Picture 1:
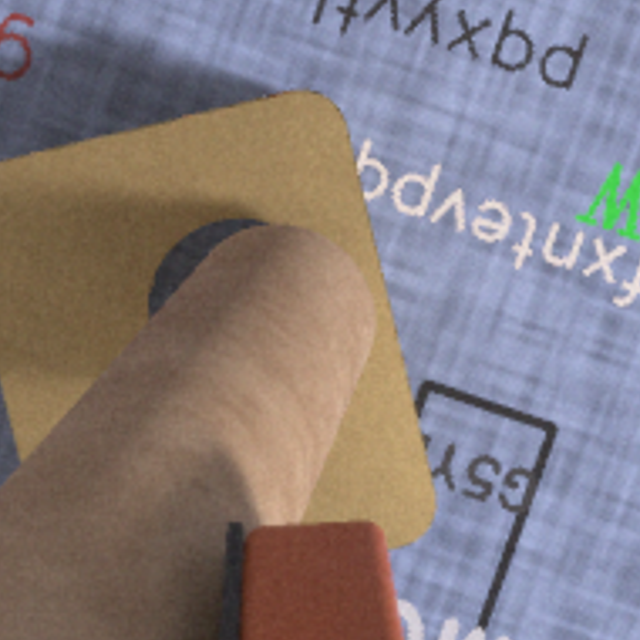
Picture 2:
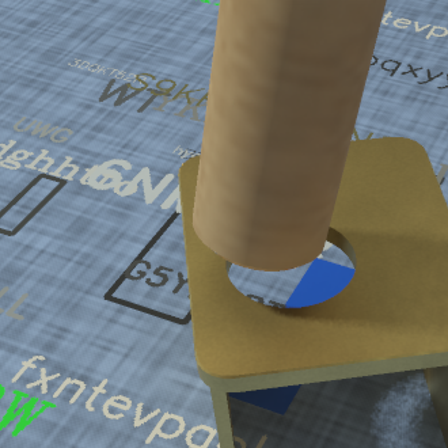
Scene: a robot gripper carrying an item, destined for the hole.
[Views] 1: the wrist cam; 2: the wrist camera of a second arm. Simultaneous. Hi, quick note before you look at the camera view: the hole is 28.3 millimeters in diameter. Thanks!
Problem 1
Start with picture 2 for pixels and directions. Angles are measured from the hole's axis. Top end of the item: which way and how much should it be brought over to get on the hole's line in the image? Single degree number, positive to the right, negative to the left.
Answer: -13°
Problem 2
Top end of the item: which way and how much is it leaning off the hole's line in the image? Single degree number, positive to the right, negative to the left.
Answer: 13°
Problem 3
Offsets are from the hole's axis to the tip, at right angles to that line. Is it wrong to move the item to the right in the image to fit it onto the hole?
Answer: No
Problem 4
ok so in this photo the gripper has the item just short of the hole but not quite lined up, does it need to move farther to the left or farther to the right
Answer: farther to the right
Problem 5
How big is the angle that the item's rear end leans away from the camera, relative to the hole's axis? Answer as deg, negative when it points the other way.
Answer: +7
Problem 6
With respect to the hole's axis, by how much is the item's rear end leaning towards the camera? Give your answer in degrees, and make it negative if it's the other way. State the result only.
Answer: -7
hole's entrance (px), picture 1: (240, 310)
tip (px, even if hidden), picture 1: (283, 311)
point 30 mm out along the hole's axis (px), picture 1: (233, 349)
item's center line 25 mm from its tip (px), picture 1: (245, 372)
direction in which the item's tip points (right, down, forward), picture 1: [0.21, -0.21, 0.96]
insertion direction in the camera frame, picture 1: [0.01, -0.05, 1.00]
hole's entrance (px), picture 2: (291, 261)
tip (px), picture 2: (258, 237)
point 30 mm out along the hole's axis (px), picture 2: (286, 143)
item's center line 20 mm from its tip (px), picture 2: (274, 151)
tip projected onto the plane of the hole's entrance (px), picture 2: (260, 262)
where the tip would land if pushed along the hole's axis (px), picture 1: (283, 303)
